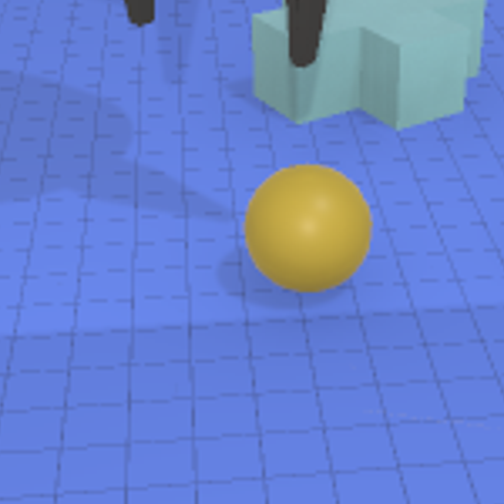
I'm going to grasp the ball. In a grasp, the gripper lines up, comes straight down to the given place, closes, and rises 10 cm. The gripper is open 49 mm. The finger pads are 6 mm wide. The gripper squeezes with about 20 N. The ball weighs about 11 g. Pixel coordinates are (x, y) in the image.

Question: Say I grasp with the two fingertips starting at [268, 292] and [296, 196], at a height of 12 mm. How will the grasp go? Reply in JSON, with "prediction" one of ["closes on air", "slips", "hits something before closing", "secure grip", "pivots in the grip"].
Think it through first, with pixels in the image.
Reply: Way in: clear.
The fingers overlap it by 20 mm from their tips.
Width at the pads: 31 mm
Once gripped, the pads press on it about 20° from head-on.
Weight: about 11 g
Center of mass: [308, 228], 6 mm horizontally from the middle of where it's gripped
The pads can hold that.
Answer: {"prediction": "secure grip"}
